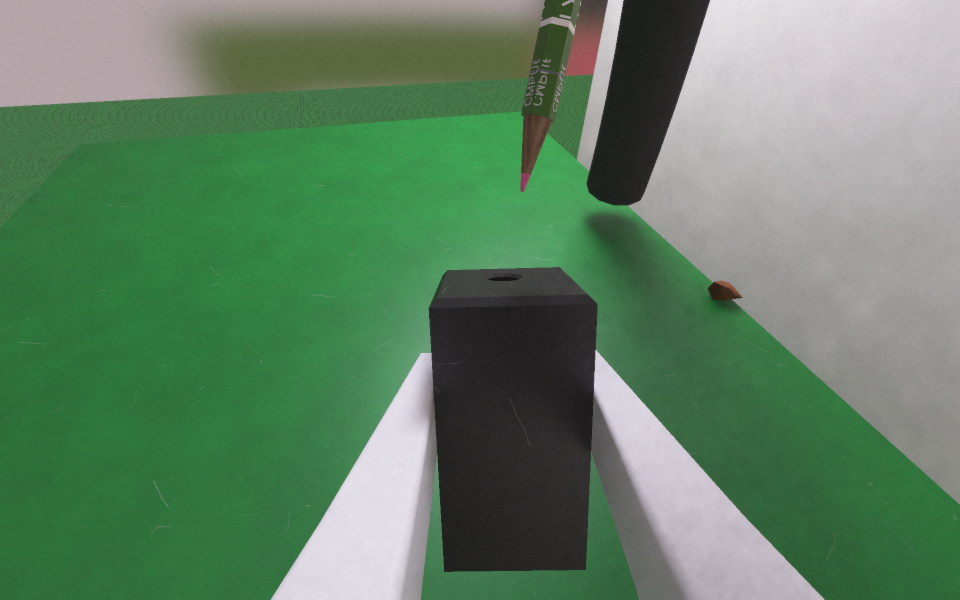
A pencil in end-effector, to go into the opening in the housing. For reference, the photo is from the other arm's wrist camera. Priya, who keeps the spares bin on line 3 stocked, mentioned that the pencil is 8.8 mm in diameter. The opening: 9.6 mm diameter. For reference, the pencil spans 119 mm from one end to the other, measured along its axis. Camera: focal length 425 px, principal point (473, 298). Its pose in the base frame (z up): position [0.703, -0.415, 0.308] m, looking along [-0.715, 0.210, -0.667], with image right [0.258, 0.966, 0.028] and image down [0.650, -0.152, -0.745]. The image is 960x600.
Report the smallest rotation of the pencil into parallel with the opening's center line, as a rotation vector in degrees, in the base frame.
[12, -1, 6]
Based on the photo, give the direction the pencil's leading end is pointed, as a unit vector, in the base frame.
[0.42, -0.29, -0.86]
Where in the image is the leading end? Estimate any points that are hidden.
(522, 191)
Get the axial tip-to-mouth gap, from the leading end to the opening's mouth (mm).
24.6
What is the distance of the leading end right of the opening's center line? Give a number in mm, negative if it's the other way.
5.4
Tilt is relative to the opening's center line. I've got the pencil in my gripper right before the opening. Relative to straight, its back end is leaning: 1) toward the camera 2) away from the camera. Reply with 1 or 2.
2
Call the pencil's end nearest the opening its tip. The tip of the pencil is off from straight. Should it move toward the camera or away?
away
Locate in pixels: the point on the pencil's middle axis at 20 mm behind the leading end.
(539, 112)
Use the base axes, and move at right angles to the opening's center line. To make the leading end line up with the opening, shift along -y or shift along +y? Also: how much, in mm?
2.8 mm -y
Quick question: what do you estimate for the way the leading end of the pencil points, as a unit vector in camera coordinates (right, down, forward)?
[-0.19, 0.96, 0.21]
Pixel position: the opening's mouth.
(503, 277)
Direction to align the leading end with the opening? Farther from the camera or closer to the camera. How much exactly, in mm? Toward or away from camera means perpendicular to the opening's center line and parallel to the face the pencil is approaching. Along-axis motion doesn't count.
7.1 mm farther
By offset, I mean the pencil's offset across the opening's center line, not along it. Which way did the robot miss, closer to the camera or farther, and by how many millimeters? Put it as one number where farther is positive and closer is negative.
-7.1 mm
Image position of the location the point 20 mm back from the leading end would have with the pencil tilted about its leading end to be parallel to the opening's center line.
(521, 110)
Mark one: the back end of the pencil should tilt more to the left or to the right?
left
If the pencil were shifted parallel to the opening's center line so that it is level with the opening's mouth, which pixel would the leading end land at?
(522, 282)
